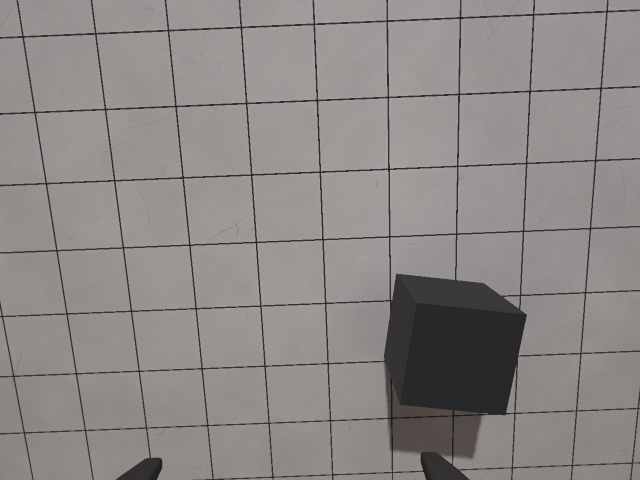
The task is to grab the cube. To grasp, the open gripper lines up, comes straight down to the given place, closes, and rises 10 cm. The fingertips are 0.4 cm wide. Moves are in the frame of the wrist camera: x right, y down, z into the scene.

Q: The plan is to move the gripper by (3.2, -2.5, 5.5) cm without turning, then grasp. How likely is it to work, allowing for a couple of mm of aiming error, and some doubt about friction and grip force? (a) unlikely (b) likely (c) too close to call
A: a
